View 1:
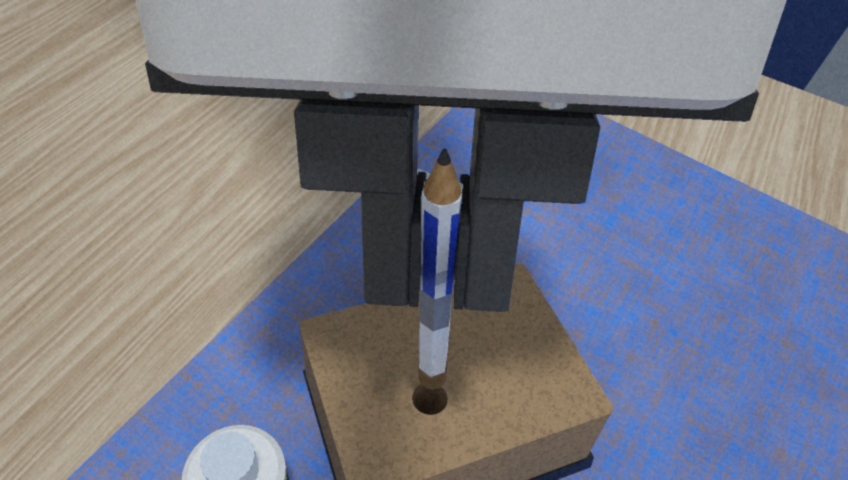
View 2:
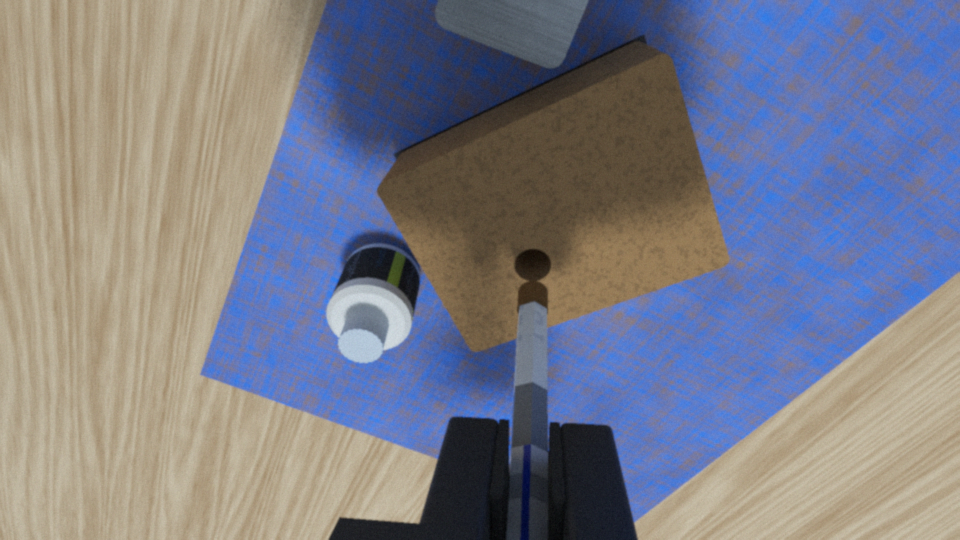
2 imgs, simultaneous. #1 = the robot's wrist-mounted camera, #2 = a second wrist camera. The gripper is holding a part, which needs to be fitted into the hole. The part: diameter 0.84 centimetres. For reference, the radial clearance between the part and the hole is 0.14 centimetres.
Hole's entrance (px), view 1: [429, 398]
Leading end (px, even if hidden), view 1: [432, 377]
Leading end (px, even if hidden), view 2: [533, 290]
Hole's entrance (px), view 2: [532, 265]
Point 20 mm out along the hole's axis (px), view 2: [534, 299]
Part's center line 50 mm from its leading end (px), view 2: [528, 441]
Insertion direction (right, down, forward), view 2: [0.06, -0.48, 0.87]
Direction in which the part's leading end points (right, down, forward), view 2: [0.10, -0.60, 0.80]
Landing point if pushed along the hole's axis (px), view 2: [531, 267]
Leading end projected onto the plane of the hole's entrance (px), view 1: [429, 400]
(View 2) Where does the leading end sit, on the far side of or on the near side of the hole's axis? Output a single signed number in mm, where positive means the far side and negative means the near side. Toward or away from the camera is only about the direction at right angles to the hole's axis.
0.6
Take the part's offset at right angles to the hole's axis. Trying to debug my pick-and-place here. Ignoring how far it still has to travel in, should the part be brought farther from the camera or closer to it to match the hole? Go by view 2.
Closer
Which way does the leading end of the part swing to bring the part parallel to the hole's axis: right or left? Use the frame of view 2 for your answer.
Left
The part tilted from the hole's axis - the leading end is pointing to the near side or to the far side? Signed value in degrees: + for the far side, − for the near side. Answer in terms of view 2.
-8
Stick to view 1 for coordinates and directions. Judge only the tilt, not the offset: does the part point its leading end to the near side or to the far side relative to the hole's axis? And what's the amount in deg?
Far side, 8°
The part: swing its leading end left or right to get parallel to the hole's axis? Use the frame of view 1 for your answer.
Left
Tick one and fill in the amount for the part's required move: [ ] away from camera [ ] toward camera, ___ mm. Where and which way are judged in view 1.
Away from camera, 0.7 mm
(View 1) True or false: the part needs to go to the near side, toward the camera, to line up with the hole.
False
